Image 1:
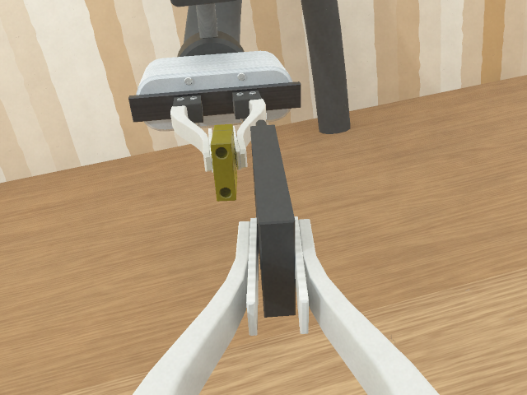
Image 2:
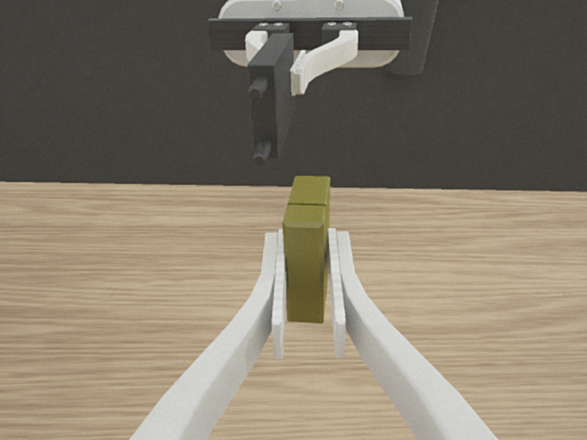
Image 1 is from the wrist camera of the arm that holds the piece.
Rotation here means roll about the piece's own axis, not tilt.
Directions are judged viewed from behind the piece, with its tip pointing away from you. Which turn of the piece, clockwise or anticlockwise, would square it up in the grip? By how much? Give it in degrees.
0°

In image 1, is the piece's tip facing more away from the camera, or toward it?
away
